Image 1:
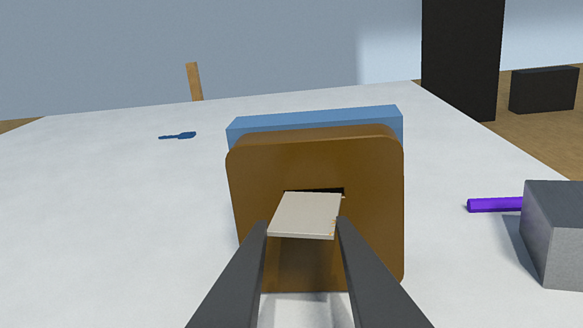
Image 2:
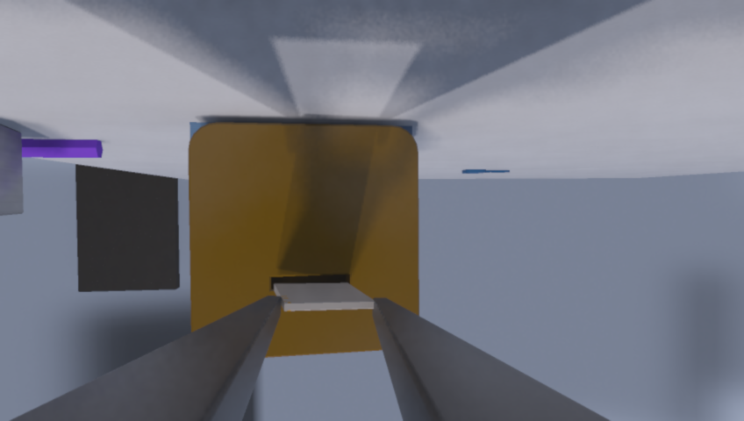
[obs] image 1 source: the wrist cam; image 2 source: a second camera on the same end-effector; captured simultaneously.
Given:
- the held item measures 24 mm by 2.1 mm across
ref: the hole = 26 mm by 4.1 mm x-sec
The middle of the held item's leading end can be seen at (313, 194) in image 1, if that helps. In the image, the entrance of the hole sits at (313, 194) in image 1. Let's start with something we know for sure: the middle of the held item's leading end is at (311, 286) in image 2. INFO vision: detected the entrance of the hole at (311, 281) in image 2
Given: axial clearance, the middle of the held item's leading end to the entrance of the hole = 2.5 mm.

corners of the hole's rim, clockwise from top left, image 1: (283, 191), (343, 188), (344, 196), (284, 199)
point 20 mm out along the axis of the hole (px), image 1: (311, 216)
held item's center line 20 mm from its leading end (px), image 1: (305, 218)
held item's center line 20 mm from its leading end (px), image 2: (322, 297)
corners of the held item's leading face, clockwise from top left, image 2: (274, 283), (347, 282), (347, 289), (273, 290)
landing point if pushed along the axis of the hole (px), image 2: (311, 285)
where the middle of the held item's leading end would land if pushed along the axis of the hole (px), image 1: (313, 191)

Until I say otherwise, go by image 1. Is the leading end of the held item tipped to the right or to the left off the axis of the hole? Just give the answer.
right

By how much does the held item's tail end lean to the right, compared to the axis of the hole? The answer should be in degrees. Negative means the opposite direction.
-6

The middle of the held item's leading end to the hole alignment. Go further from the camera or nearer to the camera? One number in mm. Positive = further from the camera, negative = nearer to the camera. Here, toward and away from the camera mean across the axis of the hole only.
1.1

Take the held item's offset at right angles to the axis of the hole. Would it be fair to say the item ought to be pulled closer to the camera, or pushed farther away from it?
pushed

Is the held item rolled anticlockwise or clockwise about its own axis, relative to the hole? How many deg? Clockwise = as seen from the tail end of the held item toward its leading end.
clockwise, 2°

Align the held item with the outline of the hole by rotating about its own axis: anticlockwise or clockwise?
anticlockwise

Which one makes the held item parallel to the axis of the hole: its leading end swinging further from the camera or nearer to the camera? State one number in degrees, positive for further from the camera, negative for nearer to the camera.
2

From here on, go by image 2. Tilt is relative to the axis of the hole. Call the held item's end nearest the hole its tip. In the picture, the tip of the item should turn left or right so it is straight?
right

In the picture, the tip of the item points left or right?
left
